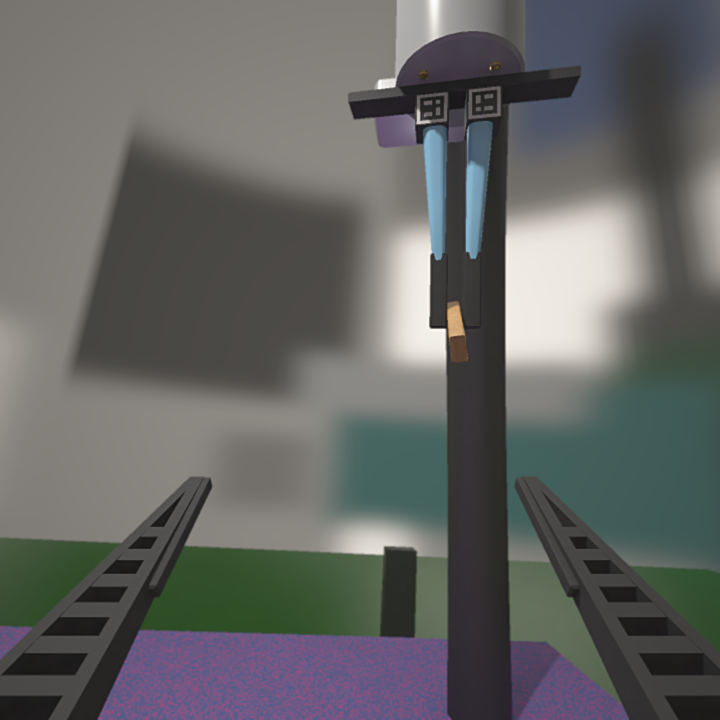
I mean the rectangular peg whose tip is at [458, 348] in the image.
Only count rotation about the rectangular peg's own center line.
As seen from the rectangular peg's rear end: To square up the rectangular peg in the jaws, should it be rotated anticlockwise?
yes
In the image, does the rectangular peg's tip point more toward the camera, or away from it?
toward
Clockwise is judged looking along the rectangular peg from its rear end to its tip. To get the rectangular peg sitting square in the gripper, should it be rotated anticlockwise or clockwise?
anticlockwise
